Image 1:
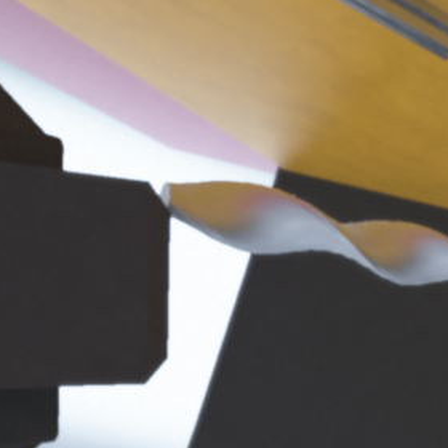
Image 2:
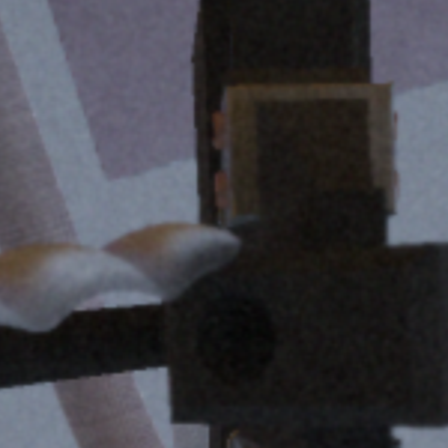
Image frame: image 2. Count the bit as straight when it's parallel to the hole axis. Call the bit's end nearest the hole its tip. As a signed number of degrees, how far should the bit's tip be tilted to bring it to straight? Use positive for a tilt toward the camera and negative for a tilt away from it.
-1.5°
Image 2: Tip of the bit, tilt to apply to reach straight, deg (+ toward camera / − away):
-1.5°
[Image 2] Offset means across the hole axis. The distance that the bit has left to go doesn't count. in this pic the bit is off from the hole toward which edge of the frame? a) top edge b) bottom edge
a
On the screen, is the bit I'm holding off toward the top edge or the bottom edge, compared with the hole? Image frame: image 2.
top
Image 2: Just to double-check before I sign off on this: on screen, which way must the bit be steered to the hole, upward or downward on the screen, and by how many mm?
Downward, 9 mm
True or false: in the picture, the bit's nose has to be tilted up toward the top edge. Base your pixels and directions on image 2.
False
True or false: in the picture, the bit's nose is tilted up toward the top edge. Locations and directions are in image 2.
True
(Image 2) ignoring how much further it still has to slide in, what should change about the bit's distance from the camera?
make it closer
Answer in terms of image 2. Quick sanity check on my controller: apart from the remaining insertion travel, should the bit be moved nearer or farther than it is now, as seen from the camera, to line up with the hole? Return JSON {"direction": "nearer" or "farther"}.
{"direction": "nearer"}
